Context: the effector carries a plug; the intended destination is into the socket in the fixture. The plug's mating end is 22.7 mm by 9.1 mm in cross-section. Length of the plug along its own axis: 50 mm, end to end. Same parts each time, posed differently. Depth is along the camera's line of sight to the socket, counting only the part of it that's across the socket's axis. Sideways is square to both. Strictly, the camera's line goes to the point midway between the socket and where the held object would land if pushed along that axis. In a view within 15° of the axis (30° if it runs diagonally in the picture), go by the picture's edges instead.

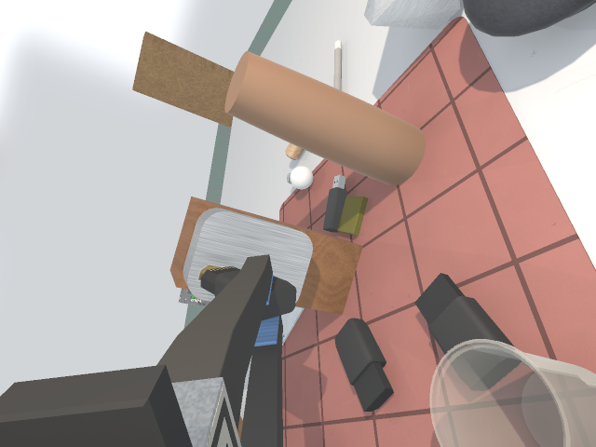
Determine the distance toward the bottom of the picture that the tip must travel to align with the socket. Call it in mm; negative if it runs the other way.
+1
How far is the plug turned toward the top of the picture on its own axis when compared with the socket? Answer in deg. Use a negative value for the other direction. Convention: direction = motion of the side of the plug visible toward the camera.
-14
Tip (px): (219, 275)
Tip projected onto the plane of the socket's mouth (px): (217, 273)
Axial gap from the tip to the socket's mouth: 4 mm

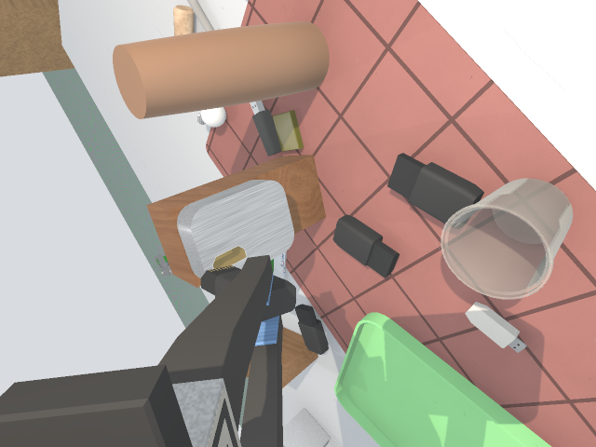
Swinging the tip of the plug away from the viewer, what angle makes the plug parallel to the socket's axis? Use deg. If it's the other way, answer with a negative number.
+2
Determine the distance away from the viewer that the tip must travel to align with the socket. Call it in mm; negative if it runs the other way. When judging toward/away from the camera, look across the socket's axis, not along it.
+11
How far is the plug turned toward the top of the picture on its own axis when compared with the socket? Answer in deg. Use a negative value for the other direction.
+17
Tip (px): (219, 275)
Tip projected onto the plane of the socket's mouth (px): (206, 270)
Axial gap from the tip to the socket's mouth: 15 mm

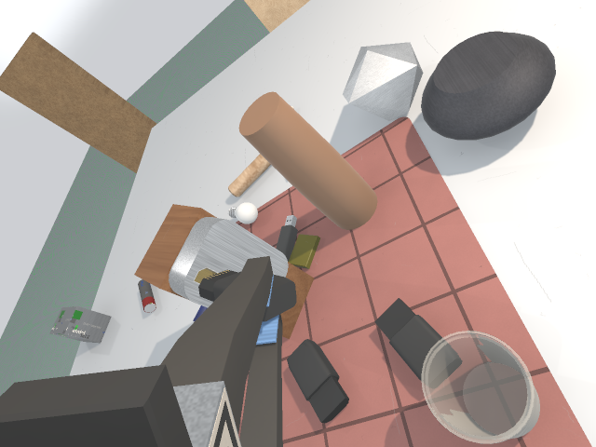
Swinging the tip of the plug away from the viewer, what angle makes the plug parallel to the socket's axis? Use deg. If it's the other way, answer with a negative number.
0
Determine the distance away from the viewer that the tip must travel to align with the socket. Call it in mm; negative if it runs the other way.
+5
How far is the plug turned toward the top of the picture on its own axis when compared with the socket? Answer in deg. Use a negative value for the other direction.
-39
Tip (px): (216, 281)
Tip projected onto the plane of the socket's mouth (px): (206, 277)
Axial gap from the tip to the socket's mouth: 11 mm

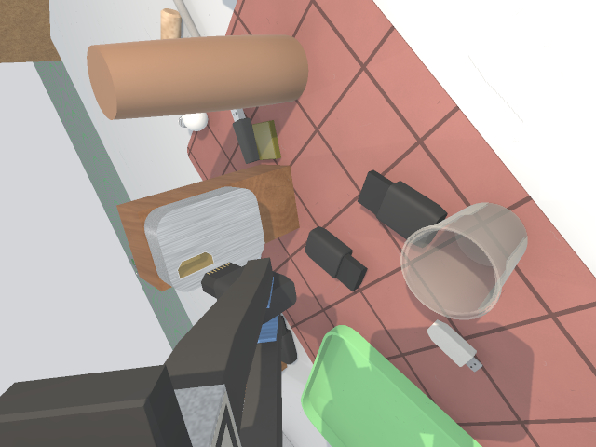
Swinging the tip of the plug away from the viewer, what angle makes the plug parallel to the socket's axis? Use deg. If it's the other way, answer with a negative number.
0
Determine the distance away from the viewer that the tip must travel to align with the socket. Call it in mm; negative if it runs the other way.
0
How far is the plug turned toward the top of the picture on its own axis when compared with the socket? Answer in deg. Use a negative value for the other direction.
0
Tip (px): (219, 274)
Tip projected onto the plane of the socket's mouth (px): (195, 264)
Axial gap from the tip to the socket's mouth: 27 mm

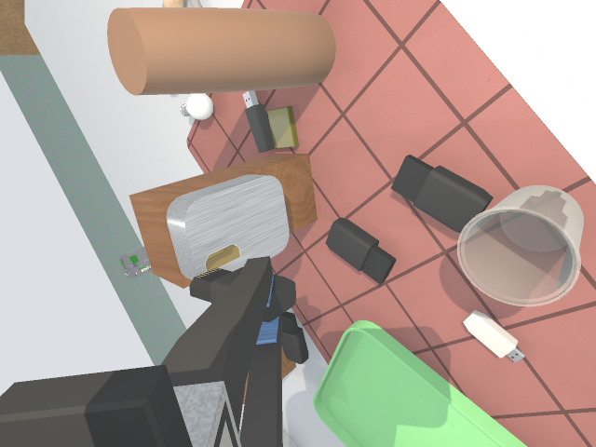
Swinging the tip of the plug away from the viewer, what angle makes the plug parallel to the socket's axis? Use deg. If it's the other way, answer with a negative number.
+8
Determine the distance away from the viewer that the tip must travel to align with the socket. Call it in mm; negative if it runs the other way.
+6
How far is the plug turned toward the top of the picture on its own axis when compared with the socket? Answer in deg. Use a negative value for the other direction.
+9
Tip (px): (206, 280)
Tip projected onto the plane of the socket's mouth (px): (204, 279)
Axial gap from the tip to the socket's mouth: 2 mm

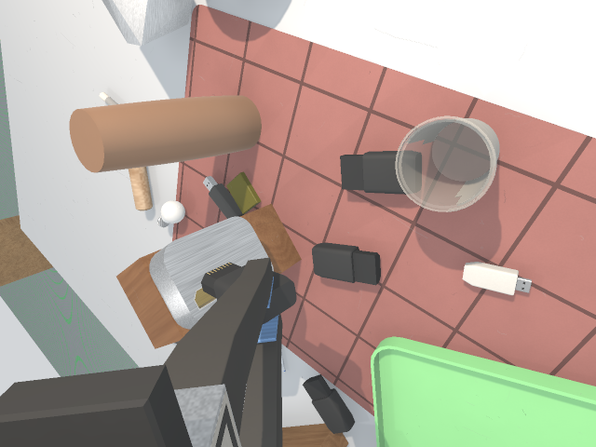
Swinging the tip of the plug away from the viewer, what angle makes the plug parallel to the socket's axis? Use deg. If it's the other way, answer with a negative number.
-12
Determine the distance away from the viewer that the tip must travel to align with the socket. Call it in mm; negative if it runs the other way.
0
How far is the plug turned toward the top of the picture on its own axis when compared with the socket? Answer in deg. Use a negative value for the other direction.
0
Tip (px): (219, 274)
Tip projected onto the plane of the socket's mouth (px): (206, 281)
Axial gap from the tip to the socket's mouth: 14 mm

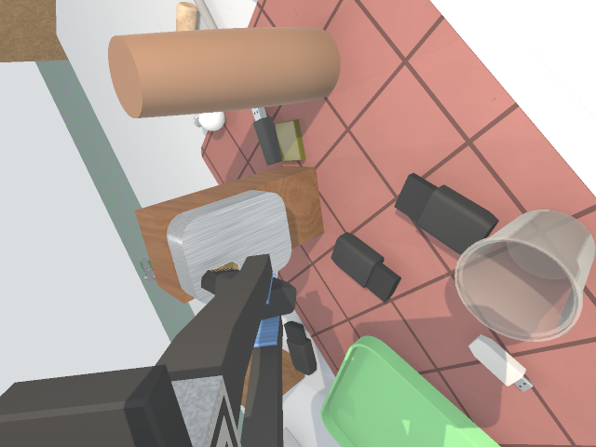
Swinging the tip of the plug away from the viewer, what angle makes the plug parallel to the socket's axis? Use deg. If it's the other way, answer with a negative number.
-1
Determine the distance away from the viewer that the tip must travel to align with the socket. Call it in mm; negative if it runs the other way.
+2
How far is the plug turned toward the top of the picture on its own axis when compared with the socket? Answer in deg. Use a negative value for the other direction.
+19
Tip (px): (219, 276)
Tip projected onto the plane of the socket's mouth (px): (218, 276)
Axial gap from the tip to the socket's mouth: 2 mm

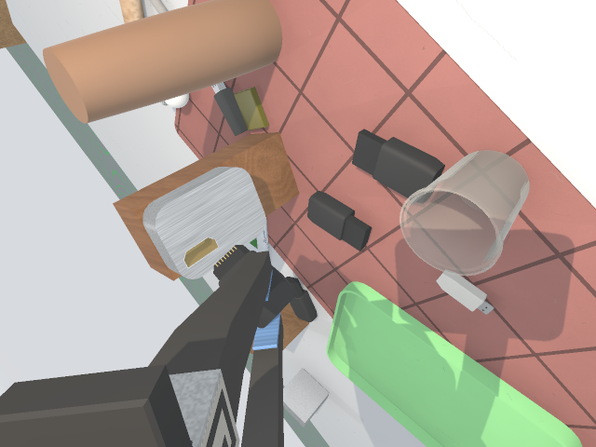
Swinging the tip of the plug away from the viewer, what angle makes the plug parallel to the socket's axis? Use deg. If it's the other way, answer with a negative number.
-3
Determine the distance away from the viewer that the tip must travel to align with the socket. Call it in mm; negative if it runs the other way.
-2
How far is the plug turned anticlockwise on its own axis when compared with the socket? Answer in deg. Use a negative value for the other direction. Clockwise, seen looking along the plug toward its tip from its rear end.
+17
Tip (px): (229, 259)
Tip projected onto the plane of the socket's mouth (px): (203, 249)
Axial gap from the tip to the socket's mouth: 30 mm
